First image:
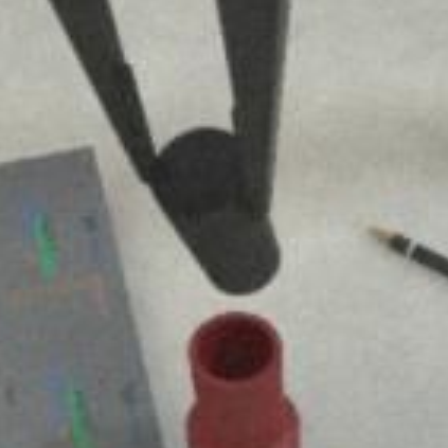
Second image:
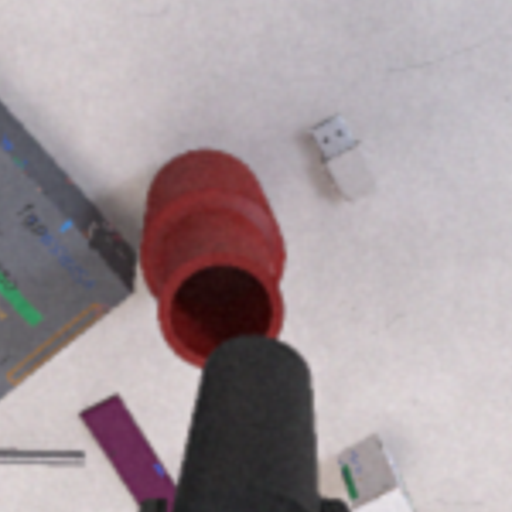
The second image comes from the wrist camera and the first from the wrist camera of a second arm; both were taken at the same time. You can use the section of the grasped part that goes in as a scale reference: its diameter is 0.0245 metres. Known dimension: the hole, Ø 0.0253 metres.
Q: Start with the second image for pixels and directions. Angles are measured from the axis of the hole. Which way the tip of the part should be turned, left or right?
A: It should be turned to the left.
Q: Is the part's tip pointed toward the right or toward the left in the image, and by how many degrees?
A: Toward the right, 9°
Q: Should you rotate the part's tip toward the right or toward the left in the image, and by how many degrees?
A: Toward the left, 9°
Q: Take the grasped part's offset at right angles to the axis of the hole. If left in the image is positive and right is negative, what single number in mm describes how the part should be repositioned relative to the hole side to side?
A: +5.1 mm
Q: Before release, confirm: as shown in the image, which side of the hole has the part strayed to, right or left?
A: Right
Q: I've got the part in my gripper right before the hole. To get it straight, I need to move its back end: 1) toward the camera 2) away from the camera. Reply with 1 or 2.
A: 1
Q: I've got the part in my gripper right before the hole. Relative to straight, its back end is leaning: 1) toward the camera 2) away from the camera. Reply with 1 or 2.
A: 2
